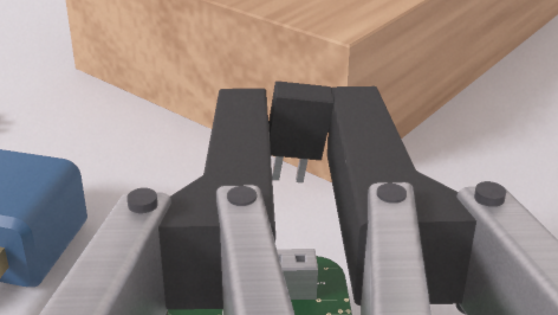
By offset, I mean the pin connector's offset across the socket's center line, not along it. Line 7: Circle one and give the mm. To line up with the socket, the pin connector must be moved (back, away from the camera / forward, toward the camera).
Forward, toward the camera, 9.1 mm

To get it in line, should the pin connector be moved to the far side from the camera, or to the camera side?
To the camera side, 9.1 mm.

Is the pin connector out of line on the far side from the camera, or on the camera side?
On the far side from the camera, 9.1 mm.

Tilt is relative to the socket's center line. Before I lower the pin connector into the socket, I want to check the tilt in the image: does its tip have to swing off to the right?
Yes

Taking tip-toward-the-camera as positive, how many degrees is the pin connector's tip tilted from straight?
-2.0 degrees

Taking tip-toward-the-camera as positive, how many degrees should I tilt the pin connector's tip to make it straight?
2.0 degrees
